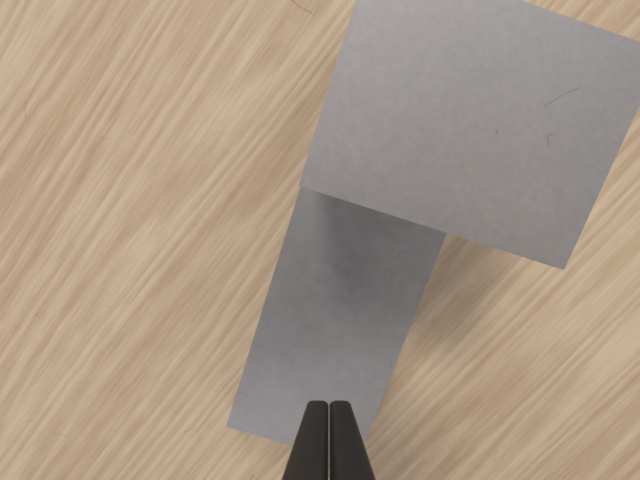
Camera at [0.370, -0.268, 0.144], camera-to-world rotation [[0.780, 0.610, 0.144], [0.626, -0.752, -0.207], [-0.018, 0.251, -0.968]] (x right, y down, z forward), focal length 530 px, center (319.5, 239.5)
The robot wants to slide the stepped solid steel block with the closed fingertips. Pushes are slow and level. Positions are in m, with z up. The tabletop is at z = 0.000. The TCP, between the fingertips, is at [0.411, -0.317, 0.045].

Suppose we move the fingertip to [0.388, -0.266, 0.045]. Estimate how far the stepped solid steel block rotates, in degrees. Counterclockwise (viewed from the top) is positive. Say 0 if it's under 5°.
0

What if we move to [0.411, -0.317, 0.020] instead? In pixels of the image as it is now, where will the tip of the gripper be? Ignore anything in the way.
[329, 359]

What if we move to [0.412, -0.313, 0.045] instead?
[348, 407]

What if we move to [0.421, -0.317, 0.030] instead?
[361, 402]

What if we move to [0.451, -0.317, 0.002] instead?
[432, 407]
